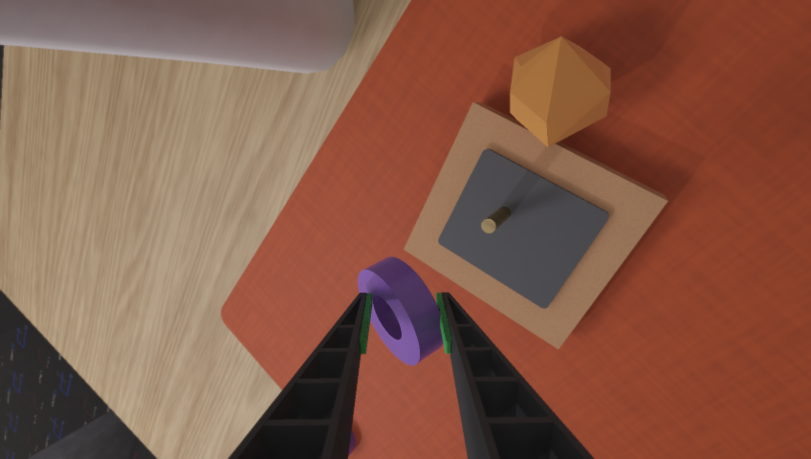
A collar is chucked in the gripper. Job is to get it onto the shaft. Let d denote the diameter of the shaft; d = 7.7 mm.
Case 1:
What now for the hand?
Swing the collar's tail end 29° right and 16° up in the image, pivoting on its leading end. Shift the collar 0.0060 m right and 0.0110 m up in the image. Then push it straight on.
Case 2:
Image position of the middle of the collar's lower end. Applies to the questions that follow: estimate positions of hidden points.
(411, 302)
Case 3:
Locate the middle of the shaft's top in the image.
(488, 226)
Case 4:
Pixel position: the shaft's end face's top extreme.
(488, 218)
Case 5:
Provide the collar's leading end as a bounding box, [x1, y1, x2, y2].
[381, 256, 445, 348]
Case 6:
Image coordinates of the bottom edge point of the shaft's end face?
(488, 233)
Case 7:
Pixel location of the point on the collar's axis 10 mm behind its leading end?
(389, 316)
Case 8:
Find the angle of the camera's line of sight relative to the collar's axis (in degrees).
67
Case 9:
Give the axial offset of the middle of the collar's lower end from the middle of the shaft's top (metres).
0.0801
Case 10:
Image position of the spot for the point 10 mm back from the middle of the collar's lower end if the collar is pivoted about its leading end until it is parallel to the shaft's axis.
(399, 313)
